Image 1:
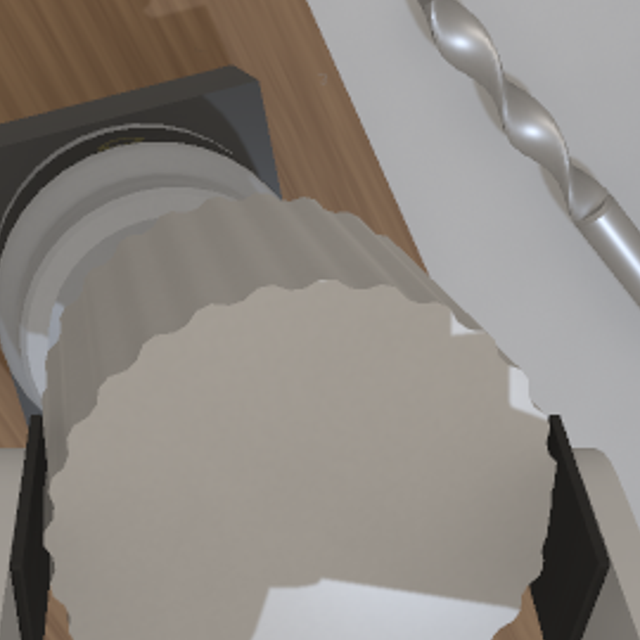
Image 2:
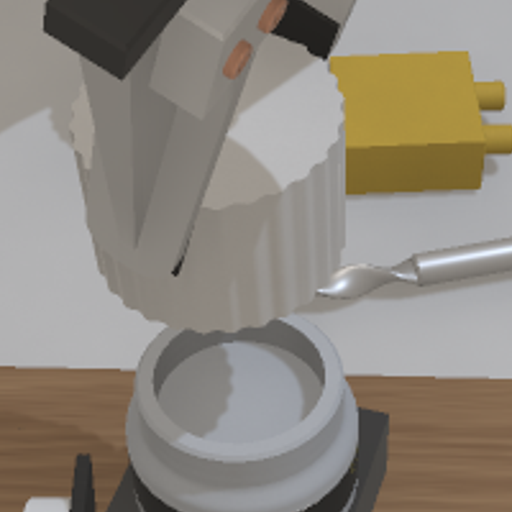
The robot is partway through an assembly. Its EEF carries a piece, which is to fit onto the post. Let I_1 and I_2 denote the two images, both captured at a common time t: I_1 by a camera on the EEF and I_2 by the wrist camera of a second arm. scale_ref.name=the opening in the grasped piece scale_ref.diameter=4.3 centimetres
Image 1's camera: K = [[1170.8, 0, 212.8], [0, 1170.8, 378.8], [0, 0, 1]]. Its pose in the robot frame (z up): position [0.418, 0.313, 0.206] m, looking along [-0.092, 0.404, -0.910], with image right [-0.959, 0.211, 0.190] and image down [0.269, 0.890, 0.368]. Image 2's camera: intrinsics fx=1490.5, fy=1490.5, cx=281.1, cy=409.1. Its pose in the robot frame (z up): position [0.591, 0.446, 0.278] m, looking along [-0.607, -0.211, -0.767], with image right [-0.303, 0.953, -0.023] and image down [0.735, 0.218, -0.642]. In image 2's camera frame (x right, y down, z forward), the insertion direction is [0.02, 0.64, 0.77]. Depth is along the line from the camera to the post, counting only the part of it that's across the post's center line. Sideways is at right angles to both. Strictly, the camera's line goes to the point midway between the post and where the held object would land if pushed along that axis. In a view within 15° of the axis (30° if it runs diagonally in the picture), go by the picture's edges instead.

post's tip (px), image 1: [173, 337]
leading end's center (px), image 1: [250, 395]
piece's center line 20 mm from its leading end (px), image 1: [285, 475]
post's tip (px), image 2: [239, 376]
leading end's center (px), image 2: [220, 237]
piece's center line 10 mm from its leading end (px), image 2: [216, 198]
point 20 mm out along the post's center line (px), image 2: [234, 307]
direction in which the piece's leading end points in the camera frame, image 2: [0.04, 0.60, 0.80]
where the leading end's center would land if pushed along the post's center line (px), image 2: [229, 356]
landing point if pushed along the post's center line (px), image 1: [198, 305]
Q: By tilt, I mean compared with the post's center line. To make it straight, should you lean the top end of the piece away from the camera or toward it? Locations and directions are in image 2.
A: away
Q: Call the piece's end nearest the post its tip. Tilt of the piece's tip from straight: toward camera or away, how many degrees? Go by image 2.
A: Away, 3°
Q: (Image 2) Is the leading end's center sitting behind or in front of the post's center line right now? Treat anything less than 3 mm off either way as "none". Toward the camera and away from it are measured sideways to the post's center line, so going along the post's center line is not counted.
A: behind
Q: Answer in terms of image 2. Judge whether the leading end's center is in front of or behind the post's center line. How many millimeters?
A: 6 mm behind
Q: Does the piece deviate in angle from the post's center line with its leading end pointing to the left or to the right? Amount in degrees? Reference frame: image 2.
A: 1° right
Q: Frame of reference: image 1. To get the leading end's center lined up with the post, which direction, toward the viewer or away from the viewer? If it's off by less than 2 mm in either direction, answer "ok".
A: away
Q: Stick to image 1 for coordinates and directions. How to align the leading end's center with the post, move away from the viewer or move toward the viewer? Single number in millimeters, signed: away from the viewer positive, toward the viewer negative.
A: +3
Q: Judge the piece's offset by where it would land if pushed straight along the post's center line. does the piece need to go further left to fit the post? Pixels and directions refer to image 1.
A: yes
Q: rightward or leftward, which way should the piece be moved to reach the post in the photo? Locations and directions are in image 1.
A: leftward
